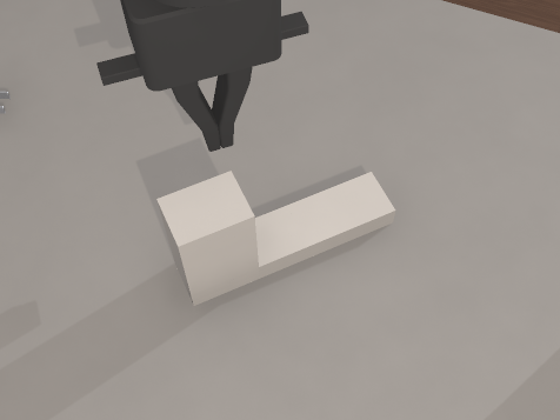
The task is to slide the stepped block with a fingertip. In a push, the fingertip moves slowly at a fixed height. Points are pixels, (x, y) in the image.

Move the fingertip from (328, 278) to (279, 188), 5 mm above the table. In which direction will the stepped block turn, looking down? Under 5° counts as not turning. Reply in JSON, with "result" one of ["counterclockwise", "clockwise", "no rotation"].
{"result": "counterclockwise"}
